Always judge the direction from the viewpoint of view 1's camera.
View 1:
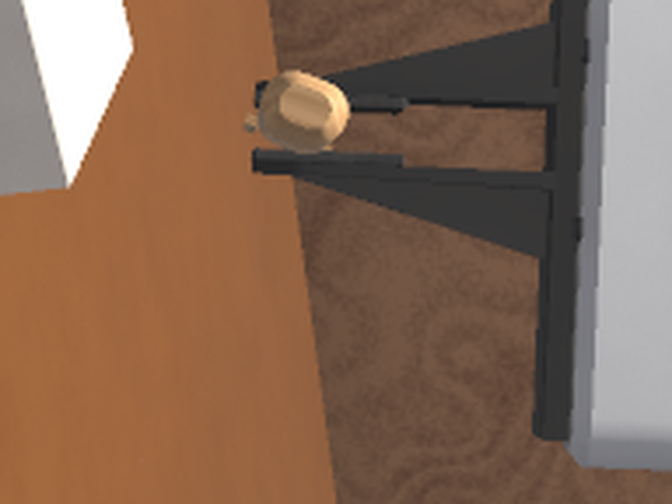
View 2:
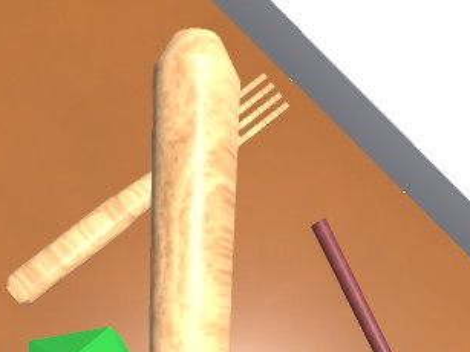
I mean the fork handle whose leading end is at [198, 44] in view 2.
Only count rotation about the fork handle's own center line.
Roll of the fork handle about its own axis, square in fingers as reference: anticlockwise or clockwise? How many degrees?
18° clockwise

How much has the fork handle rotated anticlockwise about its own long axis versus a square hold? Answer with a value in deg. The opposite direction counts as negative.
-18
